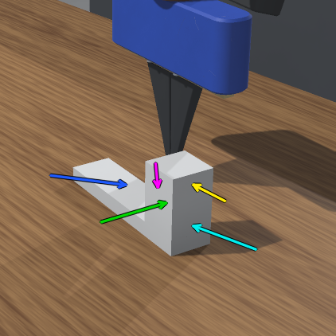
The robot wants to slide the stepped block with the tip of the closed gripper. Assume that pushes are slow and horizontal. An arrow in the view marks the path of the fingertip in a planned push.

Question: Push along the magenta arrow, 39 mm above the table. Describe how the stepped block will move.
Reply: It slides along with almost no turn.
